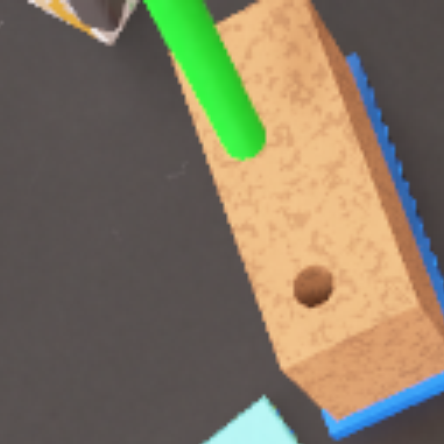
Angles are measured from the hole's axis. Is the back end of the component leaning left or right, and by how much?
Right, 6°

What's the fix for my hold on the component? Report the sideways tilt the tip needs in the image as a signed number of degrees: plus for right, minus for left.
6°

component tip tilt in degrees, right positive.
-6

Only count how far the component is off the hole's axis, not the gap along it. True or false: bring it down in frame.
True

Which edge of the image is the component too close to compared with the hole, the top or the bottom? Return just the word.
top

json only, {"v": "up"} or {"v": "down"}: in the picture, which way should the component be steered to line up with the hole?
{"v": "down"}

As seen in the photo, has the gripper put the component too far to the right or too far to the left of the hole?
It has put it too far to the right.

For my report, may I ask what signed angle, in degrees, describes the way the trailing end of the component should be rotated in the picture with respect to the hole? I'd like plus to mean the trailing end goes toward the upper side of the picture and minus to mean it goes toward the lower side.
-2°

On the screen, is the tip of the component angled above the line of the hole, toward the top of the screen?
No
